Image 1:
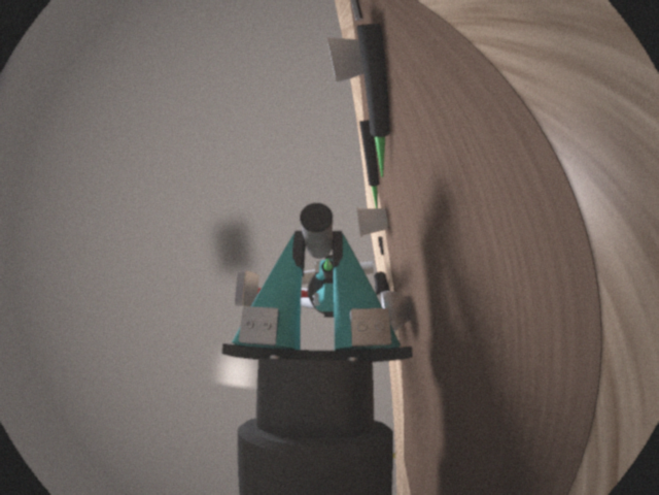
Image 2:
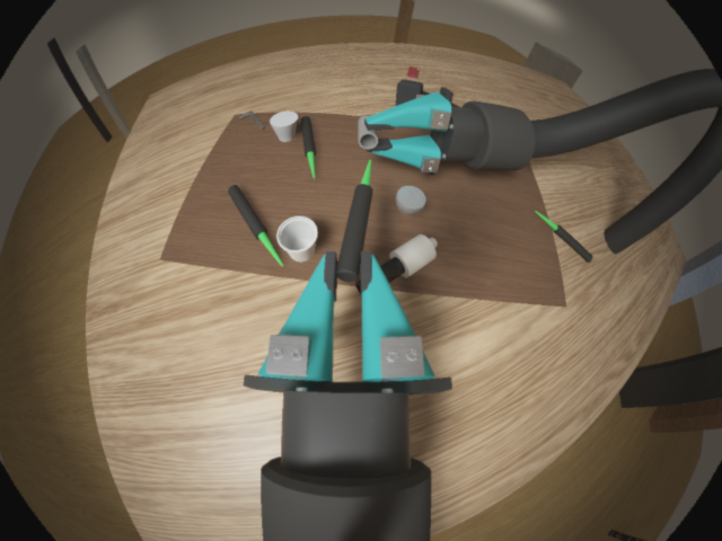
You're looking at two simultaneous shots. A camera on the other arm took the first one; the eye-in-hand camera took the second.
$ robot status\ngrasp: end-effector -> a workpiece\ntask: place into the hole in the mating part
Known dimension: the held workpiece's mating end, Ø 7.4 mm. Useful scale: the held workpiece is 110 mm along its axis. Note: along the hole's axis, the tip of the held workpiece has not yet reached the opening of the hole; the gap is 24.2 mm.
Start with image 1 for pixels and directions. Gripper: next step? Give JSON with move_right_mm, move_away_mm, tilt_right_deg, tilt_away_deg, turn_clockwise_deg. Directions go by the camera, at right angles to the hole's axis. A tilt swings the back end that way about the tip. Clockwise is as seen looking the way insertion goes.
{"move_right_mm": -5.1, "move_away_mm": 1.2, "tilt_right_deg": -1, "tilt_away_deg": -9, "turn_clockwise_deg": 0}

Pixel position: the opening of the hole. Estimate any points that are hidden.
[319, 246]

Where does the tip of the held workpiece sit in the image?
[327, 259]

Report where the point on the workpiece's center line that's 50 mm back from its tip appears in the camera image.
[328, 268]

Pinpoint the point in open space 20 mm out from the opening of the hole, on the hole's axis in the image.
[320, 256]

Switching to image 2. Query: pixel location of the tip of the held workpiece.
[370, 160]

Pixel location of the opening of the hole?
[368, 141]

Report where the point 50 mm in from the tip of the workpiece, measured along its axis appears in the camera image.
[361, 200]

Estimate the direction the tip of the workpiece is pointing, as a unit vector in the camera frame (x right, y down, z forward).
[0.14, -0.85, 0.51]

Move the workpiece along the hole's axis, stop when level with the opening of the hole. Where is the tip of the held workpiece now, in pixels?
[369, 145]

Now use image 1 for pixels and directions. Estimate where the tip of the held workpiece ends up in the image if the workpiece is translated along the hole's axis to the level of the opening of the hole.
[327, 247]

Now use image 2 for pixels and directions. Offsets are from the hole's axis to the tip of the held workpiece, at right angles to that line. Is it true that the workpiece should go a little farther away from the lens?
No

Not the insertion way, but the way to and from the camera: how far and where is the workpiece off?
5.2 mm too far from the camera
